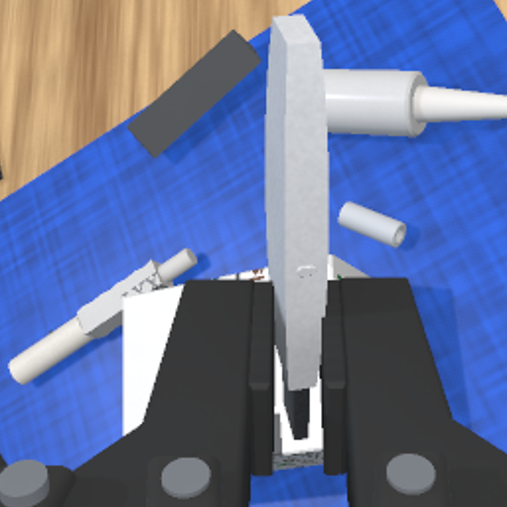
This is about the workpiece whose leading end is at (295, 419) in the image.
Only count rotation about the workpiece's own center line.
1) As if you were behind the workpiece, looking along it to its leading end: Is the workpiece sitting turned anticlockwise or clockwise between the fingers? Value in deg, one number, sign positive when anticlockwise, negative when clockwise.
11

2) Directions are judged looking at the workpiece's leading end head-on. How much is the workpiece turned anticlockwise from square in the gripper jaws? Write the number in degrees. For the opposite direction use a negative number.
-11

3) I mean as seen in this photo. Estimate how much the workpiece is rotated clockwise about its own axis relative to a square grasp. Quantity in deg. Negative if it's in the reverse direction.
-11

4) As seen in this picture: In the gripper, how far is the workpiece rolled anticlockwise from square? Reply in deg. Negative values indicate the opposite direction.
11
